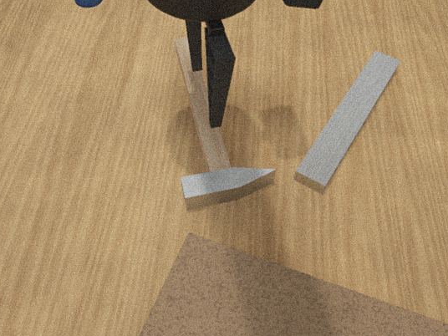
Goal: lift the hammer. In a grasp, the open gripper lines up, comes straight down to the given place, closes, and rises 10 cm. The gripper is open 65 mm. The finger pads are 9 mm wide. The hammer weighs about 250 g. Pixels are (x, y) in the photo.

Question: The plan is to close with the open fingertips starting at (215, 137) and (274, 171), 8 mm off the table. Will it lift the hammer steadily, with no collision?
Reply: No.
